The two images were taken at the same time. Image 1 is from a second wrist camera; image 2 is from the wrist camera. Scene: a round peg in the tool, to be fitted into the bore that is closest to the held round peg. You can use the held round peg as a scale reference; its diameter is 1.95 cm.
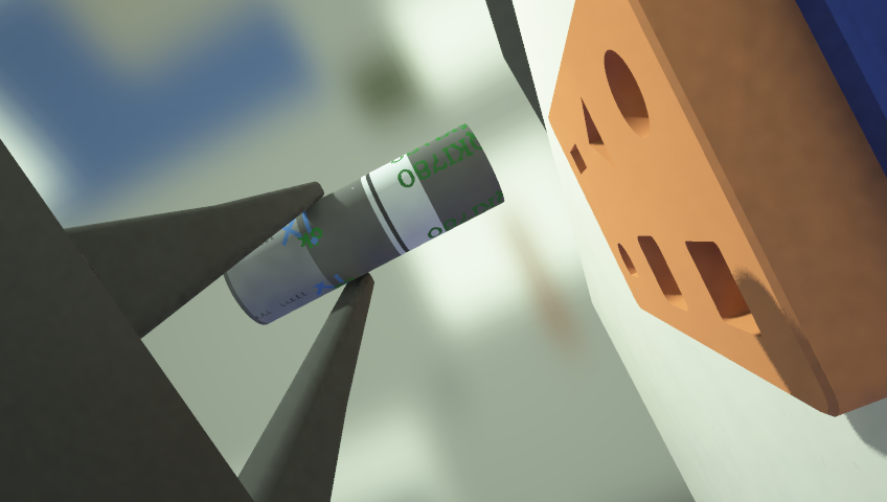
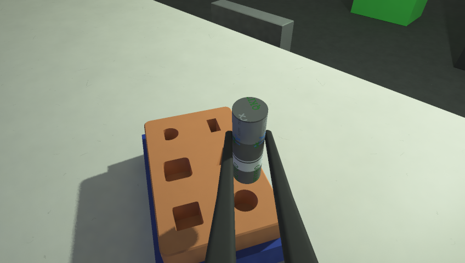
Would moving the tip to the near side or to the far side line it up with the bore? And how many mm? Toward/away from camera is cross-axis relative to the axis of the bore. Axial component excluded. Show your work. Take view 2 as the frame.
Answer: View 2: tip at [246, 171], bore at [244, 200]
View 1: tip at [483, 163], bore at [625, 94]
Let g be the gap along the axis, d the offset away from view 2's camera, and s the offset to the right in view 2
s ≈ 0.3 mm
In view 2 it looks 19.2 mm out along the axis: 0.58 g + 0.82 d = 19.2
In view 1 it looks 32.1 mm out along the axis: 0.96 g + 0.26 d - 0.06 s = 32.1
Solving: g = 33.5 mm, d = -0.3 mm
Final answer: far side, 0.3 mm

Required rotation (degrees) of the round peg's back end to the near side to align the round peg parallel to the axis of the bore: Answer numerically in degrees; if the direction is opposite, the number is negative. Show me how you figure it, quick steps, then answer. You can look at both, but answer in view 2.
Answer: Tip at [246, 171]
50 mm back along its center line: [249, 121]
If it were straight, that would be at [249, 115]
The difference has a component of 6.3 px to the near side
At about 1.09 px/mm, that's 6.3 / 1.09 = 5.8 mm
Its back end leans asin(5.8 / 50) = 7° that way, so its tip points to the far side
Final answer: -7
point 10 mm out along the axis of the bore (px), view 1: [582, 116]
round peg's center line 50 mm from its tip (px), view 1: [286, 265]
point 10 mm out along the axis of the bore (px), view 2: [245, 192]
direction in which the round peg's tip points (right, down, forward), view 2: [0.01, 0.68, 0.74]
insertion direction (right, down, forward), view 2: [0.01, 0.76, 0.65]
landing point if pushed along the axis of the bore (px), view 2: [245, 200]
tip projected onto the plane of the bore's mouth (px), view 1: [625, 93]
